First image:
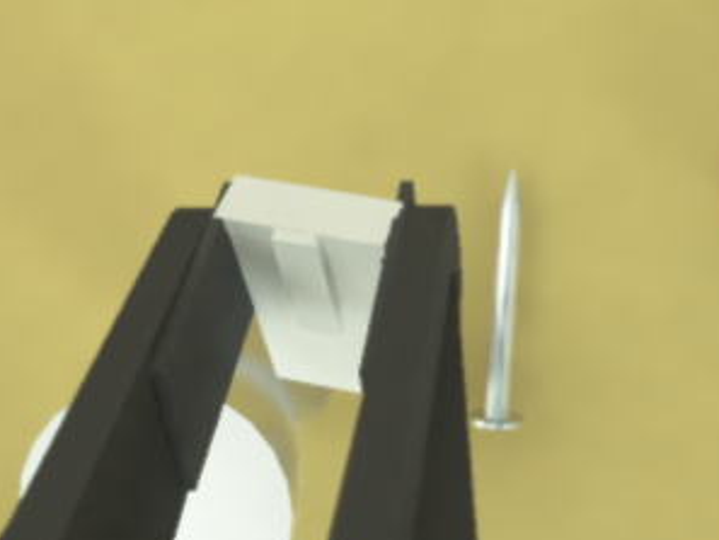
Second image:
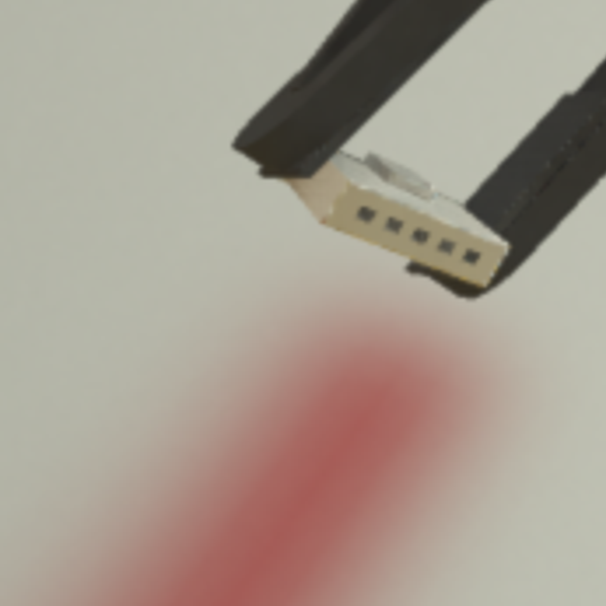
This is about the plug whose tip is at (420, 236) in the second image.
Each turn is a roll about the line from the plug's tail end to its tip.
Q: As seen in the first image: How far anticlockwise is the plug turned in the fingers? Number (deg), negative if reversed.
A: -13

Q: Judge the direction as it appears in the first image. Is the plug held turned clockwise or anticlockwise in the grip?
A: clockwise

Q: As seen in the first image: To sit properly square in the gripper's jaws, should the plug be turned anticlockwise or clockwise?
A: anticlockwise
